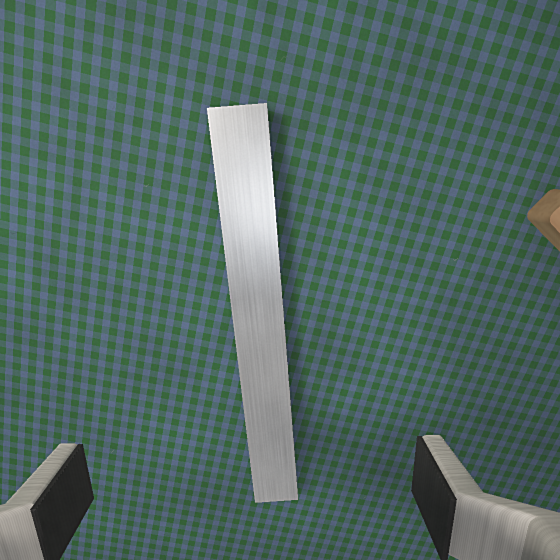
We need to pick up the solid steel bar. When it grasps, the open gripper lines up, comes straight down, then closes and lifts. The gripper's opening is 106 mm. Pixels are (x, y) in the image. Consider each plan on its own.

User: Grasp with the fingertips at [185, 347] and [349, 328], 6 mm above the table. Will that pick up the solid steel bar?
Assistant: Yes.

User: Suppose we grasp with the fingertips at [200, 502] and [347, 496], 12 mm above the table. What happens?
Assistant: It swings in the fingers, since they grip too far from its center of mass.

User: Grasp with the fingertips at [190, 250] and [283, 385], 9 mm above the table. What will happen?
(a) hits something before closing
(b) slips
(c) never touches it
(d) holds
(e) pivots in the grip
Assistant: a

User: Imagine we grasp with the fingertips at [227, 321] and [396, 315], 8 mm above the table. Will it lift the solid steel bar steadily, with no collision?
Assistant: Yes

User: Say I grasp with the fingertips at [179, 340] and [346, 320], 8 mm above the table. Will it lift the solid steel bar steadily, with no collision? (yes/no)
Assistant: yes

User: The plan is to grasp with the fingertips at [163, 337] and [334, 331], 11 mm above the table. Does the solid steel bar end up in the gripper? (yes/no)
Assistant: yes

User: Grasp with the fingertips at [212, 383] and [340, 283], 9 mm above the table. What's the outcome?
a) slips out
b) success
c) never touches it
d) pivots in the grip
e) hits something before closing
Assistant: a

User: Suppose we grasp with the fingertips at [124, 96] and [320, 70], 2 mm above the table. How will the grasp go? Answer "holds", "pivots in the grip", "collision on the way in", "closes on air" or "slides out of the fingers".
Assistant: closes on air

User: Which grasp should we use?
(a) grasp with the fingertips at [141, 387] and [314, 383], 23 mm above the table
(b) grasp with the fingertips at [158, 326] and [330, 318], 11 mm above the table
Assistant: (b)

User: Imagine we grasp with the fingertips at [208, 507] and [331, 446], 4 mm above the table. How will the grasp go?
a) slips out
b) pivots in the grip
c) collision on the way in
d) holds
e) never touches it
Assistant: b
